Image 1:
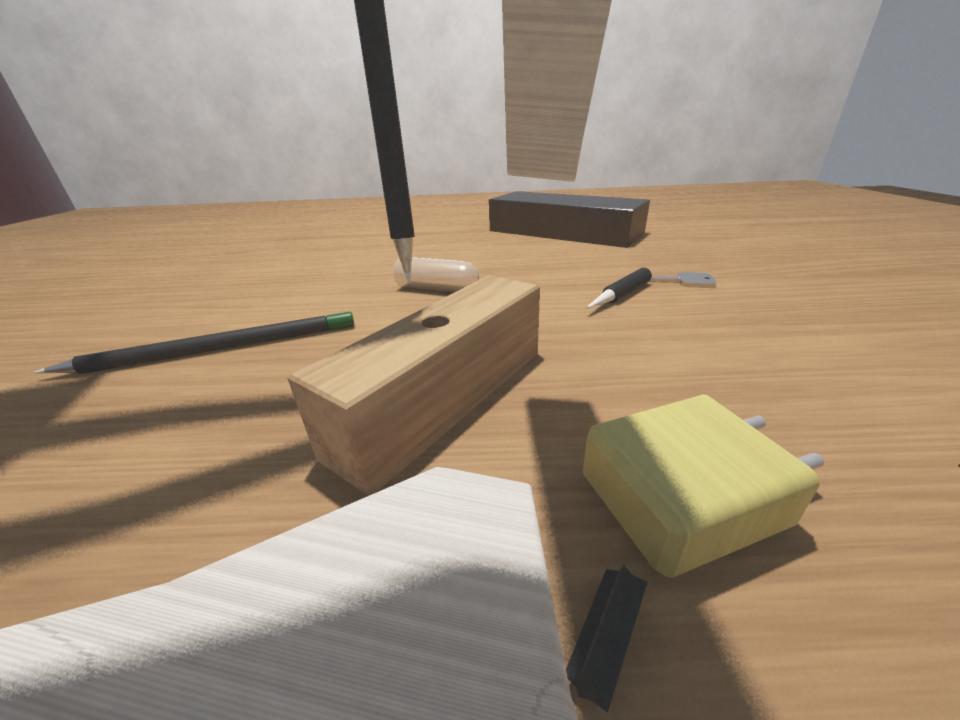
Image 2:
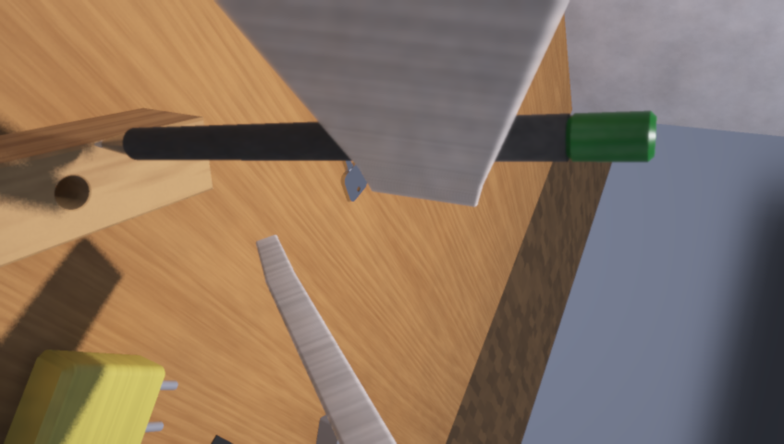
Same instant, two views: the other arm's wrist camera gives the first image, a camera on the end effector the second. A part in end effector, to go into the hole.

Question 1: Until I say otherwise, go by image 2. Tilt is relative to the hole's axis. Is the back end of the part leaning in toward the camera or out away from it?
away
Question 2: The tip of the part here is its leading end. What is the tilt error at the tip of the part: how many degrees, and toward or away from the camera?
2° toward the camera
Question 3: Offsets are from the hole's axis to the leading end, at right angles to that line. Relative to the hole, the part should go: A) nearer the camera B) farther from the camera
B
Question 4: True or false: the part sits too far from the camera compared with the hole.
False
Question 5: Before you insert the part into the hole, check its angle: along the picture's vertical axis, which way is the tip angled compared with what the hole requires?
Down
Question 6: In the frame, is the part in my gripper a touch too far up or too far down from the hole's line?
up
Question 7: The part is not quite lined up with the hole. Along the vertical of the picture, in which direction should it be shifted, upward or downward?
Downward
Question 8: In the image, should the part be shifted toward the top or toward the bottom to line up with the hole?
Toward the bottom
